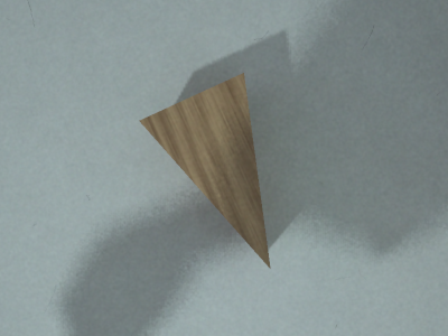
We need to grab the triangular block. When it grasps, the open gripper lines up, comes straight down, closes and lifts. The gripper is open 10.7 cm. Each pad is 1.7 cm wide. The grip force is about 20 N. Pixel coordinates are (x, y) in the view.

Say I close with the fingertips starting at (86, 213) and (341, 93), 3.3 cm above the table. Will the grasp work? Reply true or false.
true
